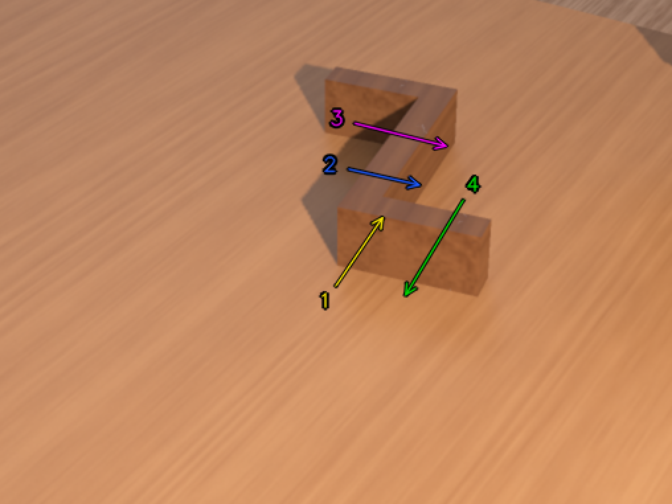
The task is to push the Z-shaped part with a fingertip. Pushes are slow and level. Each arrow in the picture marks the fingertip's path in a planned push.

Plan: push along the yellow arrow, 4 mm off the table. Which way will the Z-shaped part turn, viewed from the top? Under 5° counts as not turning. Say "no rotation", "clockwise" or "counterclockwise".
no rotation

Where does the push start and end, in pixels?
From [335, 285] to [382, 217]
